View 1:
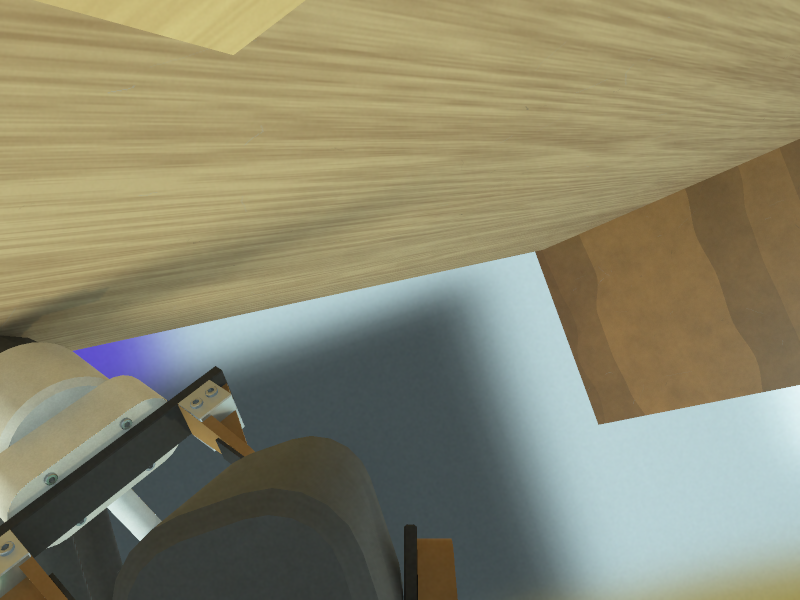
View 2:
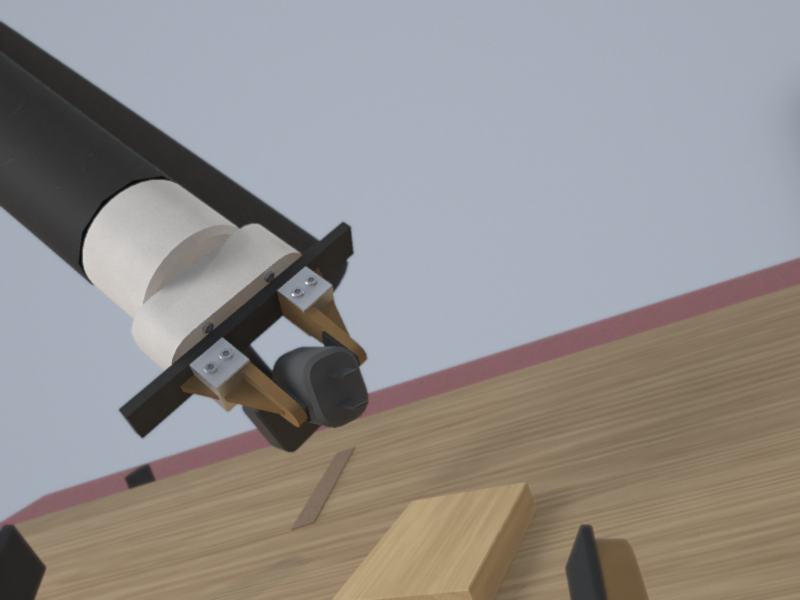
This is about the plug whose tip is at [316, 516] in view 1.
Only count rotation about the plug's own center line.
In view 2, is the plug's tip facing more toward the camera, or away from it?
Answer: toward
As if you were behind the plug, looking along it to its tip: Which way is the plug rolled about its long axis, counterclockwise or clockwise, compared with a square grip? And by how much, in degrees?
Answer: counterclockwise, 18.9°
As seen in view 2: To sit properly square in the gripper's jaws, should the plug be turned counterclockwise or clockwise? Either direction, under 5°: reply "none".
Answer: counterclockwise
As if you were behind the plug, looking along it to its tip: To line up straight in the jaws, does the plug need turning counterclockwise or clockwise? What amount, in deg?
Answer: clockwise, 18.9°
